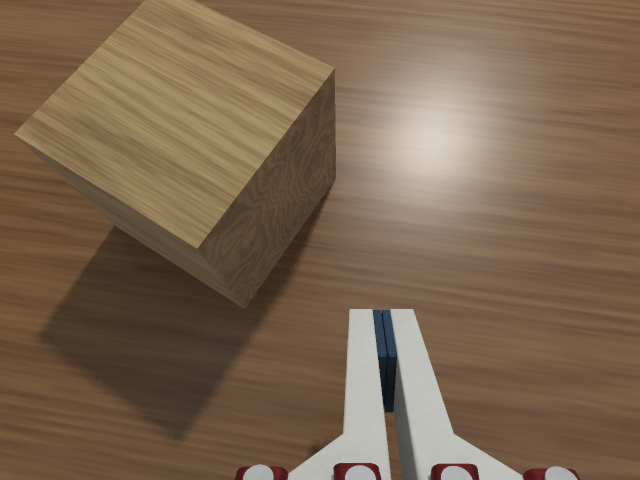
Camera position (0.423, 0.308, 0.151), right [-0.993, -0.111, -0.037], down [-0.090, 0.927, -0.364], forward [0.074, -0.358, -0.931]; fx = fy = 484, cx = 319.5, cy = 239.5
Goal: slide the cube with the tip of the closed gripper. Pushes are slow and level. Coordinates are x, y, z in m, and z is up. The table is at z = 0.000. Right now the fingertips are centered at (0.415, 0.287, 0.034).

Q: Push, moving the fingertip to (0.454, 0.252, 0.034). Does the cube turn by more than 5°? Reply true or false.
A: false
